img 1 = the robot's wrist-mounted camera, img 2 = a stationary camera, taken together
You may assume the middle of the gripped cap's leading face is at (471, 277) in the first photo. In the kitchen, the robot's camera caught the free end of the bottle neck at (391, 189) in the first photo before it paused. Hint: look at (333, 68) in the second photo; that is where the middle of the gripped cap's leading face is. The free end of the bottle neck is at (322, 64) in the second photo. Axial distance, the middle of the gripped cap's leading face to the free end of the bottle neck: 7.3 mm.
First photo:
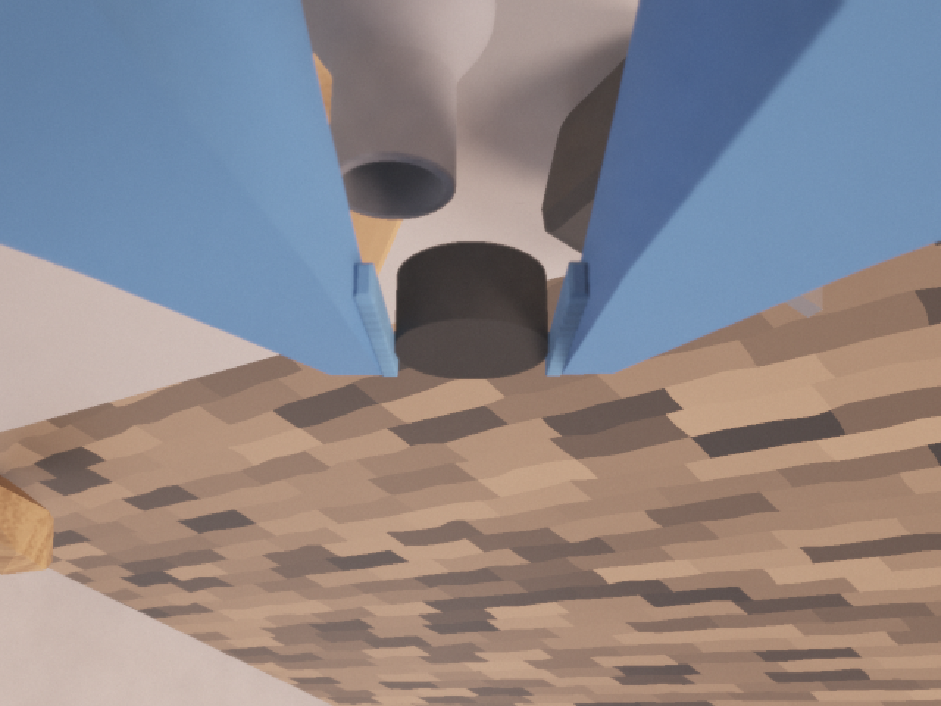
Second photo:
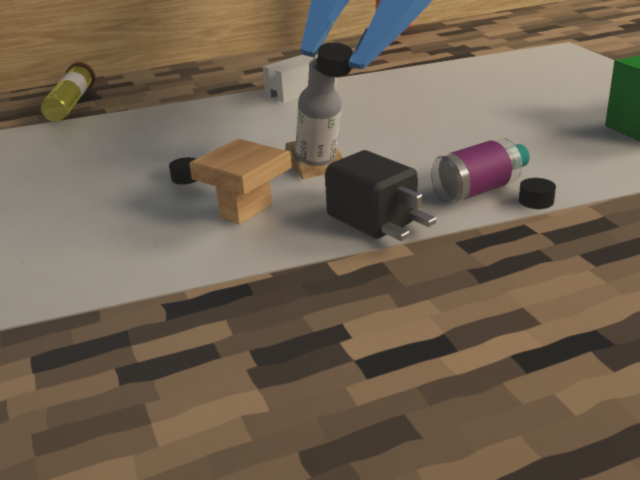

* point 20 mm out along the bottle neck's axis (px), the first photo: (387, 331)
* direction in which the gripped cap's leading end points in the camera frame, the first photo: [0.00, -0.92, 0.39]
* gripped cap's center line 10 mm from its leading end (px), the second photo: (335, 53)
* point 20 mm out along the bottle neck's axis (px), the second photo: (325, 36)
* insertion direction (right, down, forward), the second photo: [-0.06, 0.68, 0.73]
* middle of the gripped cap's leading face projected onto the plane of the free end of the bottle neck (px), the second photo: (332, 78)
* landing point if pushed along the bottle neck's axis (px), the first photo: (471, 230)
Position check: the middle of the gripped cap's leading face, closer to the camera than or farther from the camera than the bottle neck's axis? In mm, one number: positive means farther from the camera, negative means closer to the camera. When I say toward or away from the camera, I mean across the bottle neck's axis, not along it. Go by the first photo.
+11
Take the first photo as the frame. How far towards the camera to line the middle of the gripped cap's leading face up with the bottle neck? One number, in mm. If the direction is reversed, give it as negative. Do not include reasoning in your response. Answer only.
+11
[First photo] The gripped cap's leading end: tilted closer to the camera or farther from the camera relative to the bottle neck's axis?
farther
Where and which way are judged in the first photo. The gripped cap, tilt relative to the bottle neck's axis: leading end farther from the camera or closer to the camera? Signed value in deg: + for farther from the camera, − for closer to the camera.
+2
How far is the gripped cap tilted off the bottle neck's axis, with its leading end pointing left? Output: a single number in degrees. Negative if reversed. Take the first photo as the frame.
0
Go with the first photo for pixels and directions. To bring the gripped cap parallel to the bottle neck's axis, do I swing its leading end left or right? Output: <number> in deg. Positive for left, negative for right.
0
